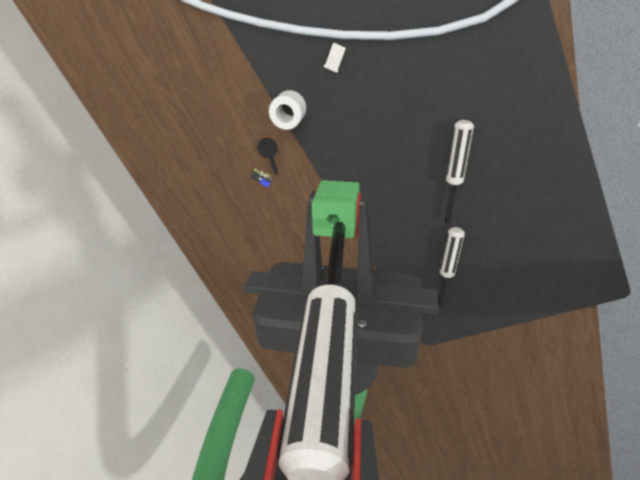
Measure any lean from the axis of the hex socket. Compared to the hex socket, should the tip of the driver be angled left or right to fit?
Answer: Right.
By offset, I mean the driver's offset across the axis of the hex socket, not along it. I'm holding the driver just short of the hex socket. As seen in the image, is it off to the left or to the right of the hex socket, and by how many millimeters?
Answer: To the right, 4.0 mm
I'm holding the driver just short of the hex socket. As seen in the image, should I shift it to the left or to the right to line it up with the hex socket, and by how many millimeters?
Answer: To the left, 4.0 mm
